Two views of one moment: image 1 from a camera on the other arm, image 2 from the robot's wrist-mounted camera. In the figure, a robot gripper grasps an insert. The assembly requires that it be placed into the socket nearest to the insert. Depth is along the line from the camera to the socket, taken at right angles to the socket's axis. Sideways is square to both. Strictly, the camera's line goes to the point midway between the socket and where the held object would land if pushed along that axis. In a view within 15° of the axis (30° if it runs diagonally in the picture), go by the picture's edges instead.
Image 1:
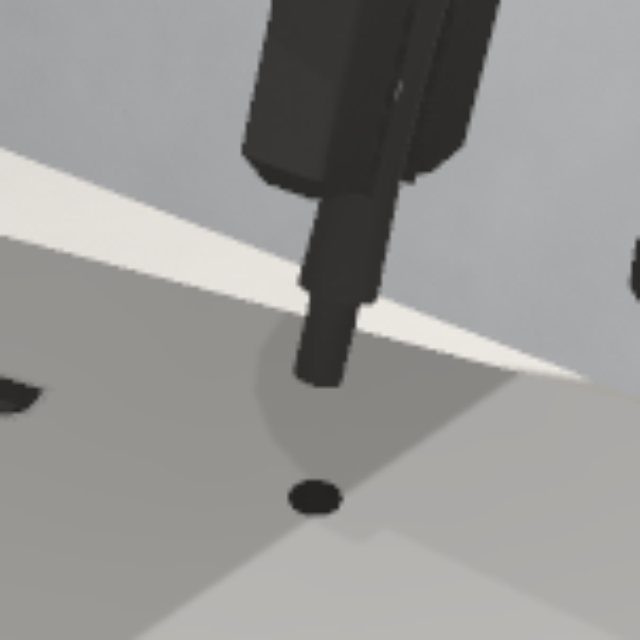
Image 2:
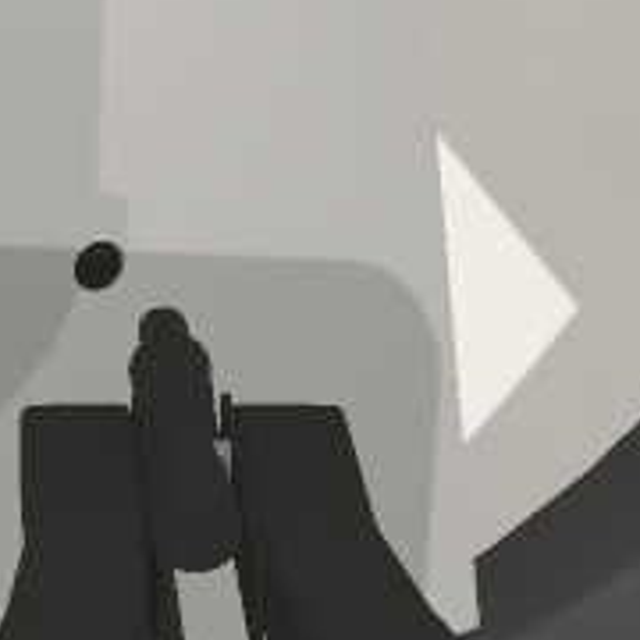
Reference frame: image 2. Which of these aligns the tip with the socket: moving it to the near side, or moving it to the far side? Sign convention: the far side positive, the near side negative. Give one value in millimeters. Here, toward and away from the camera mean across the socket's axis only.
0
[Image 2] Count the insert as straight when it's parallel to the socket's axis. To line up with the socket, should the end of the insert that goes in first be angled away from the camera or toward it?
toward
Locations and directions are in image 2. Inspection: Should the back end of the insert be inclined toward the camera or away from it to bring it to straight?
The back end should be inclined 14.9° away from the camera.
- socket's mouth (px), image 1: (315, 497)
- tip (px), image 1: (317, 378)
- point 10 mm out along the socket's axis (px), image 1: (316, 397)
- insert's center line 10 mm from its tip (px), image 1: (346, 250)
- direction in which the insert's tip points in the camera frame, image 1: [-0.17, 0.94, 0.31]
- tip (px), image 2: (162, 328)
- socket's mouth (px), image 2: (98, 266)
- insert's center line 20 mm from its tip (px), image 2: (184, 454)
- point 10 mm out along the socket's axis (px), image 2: (153, 318)
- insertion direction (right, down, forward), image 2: [-0.35, -0.41, 0.84]
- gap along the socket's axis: 12 mm
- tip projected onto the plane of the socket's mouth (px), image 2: (97, 266)
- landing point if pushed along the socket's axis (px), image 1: (316, 497)
